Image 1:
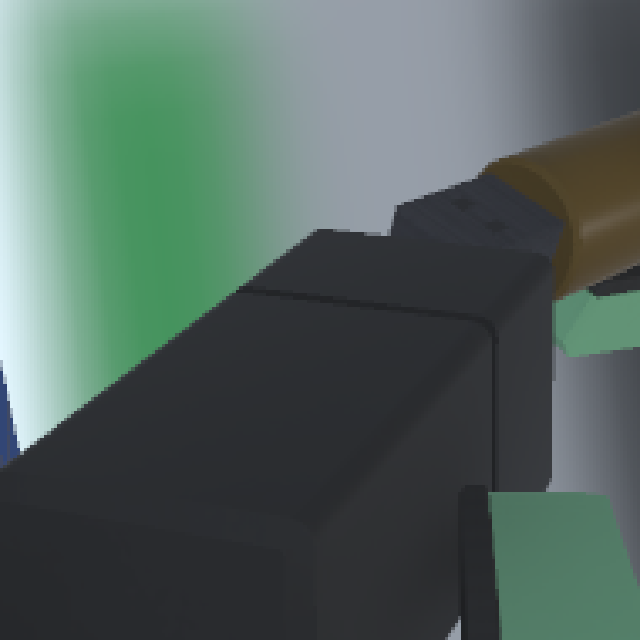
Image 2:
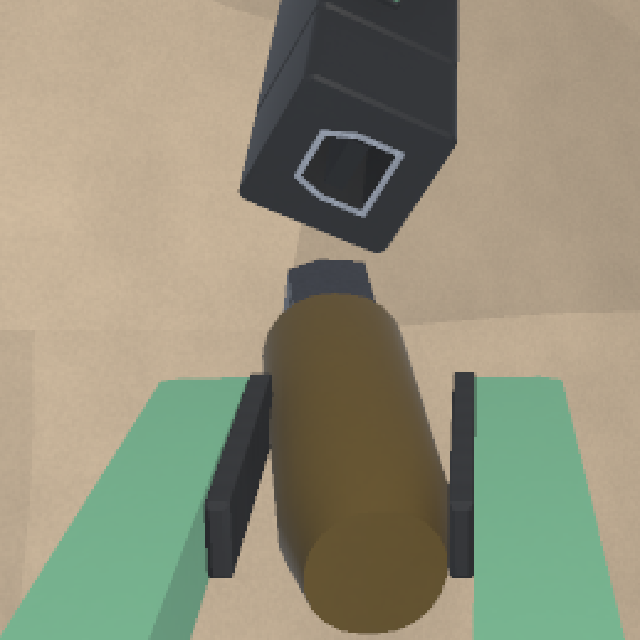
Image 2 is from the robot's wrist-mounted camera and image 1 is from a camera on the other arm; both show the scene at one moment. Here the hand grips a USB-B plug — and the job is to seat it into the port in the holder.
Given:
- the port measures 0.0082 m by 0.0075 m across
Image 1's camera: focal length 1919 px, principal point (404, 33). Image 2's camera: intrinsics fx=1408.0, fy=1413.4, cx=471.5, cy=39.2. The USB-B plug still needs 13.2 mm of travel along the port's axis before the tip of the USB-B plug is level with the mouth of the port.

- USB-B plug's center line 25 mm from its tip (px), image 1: (610, 196)
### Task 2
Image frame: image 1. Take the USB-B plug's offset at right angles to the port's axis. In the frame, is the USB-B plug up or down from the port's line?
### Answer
It's up from the line in the frame.
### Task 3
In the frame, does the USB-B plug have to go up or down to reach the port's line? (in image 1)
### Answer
It has to go down in the frame.
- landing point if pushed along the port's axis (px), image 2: (333, 210)
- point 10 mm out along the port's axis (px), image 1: (475, 309)
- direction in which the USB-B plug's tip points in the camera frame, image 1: [-0.66, 0.17, -0.73]
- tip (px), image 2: (322, 297)
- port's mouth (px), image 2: (346, 169)
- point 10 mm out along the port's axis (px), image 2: (338, 233)
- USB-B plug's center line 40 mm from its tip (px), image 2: (368, 532)
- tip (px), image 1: (420, 272)
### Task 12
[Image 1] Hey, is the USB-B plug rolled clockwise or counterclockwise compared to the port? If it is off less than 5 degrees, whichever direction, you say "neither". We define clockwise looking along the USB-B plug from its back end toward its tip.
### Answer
counterclockwise
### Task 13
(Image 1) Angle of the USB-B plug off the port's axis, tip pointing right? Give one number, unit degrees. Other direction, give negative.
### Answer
-21.2
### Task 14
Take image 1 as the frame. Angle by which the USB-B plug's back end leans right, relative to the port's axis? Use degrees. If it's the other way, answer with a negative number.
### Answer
21.2
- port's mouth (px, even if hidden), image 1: (430, 357)
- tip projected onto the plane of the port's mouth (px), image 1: (356, 331)
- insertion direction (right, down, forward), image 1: [-0.35, 0.20, -0.92]
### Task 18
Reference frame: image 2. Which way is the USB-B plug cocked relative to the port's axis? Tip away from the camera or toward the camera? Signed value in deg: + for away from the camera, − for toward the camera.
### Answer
19.9
